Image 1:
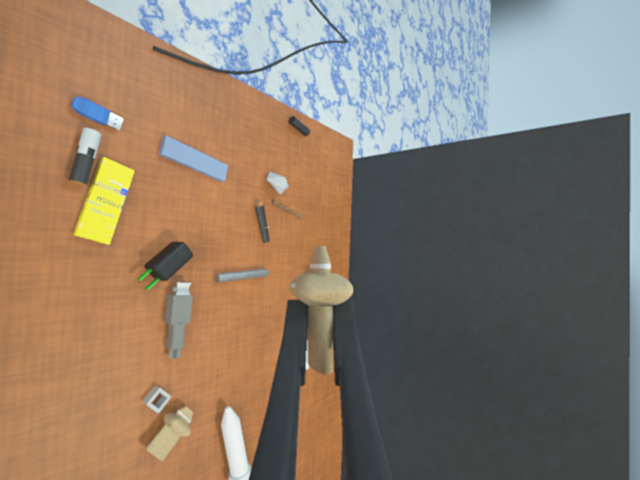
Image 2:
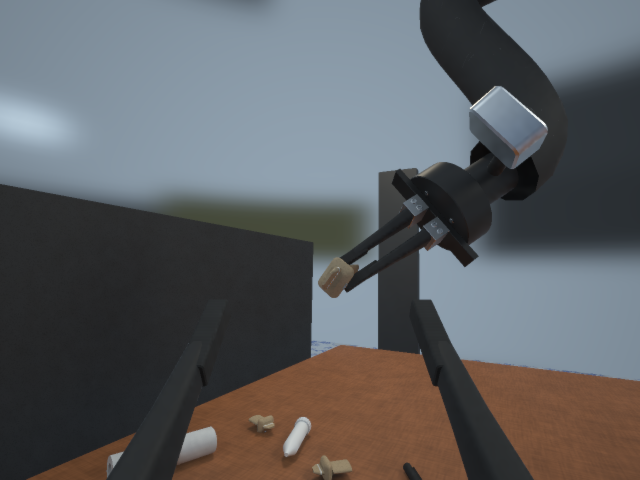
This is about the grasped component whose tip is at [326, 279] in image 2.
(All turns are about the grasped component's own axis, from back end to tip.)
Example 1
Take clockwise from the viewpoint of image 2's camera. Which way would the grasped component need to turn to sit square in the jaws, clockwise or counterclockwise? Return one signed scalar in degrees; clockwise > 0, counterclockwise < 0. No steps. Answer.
13.6
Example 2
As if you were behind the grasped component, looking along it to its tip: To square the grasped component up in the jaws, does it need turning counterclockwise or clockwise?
counterclockwise
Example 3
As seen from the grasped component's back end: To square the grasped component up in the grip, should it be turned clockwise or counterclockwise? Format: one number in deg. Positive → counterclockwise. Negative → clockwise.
13.6
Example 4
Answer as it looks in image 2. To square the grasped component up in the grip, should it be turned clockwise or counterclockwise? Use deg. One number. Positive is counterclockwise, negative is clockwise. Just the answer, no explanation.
-13.6
